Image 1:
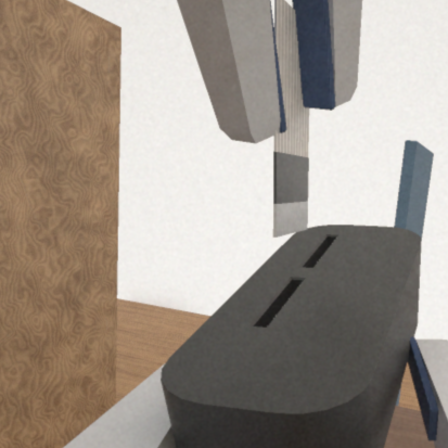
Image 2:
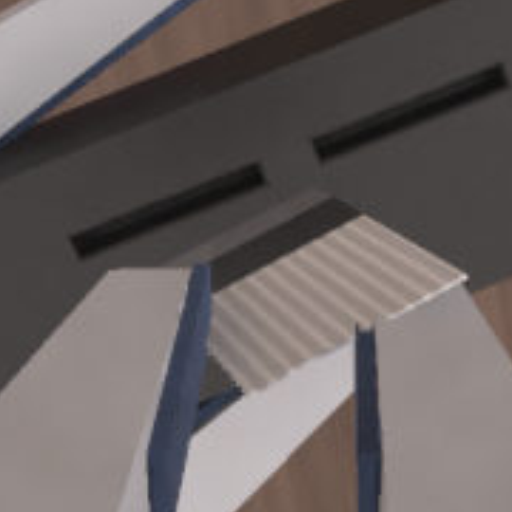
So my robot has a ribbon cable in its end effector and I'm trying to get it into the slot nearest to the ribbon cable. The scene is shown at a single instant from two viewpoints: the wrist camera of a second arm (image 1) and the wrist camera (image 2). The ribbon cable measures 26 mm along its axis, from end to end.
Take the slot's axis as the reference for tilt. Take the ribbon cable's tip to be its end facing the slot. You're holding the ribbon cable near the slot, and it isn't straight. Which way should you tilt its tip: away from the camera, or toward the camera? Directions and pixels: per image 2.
toward

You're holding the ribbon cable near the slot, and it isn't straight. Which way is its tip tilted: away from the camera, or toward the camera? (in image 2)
away

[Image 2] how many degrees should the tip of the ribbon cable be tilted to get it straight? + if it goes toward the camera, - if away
+3°

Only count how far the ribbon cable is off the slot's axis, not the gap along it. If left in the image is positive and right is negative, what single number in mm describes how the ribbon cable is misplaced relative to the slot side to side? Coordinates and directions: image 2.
-4.5 mm

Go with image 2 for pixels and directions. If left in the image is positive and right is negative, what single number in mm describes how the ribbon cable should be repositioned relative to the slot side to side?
+4.5 mm

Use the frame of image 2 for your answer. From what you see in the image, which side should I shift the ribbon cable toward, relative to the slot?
The left

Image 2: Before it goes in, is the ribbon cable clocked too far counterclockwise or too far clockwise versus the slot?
counterclockwise

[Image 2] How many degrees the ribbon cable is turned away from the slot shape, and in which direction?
2° counterclockwise

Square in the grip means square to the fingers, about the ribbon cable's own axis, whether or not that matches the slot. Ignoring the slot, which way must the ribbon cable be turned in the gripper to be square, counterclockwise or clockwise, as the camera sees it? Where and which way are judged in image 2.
It must be turned clockwise in the gripper.

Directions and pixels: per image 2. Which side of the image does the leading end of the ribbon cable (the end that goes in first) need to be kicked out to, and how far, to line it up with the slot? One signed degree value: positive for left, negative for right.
-13°

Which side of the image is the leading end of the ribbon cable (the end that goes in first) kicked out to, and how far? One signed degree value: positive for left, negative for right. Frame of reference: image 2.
13°
